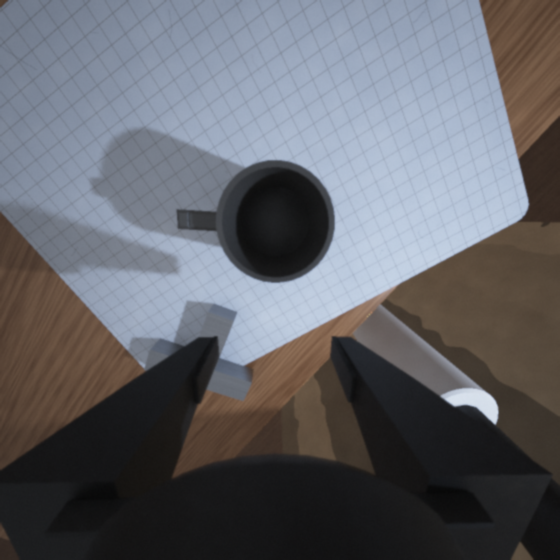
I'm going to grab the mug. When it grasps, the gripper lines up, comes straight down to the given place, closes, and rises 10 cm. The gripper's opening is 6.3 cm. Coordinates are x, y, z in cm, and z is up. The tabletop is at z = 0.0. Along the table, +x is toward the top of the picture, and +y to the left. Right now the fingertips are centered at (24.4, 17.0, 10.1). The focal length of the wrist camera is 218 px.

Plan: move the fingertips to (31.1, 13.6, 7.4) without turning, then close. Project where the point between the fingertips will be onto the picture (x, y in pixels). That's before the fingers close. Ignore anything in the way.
(329, 223)

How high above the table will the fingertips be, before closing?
7.4 cm

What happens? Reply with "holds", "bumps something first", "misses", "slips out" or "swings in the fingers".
holds

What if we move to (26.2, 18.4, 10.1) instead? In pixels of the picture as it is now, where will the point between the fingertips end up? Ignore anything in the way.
(248, 317)

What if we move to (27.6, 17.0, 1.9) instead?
(275, 261)
